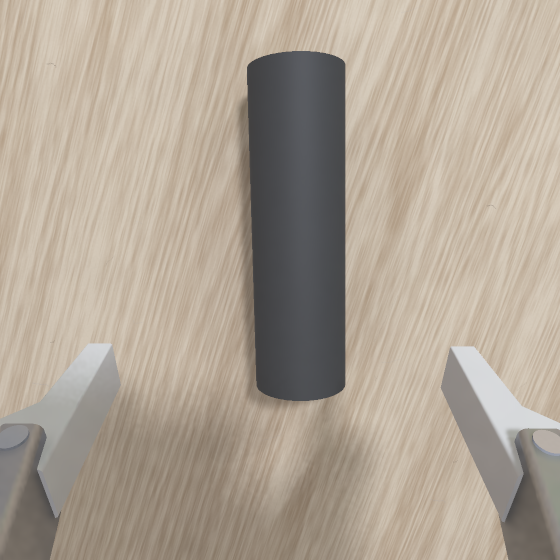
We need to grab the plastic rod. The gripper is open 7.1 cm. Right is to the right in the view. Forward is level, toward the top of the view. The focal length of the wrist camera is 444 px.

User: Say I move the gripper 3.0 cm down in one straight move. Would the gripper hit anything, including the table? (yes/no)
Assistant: no

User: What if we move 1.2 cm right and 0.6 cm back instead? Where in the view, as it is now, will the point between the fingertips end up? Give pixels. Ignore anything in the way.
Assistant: (338, 391)

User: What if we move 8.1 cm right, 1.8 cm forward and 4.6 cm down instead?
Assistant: (540, 261)
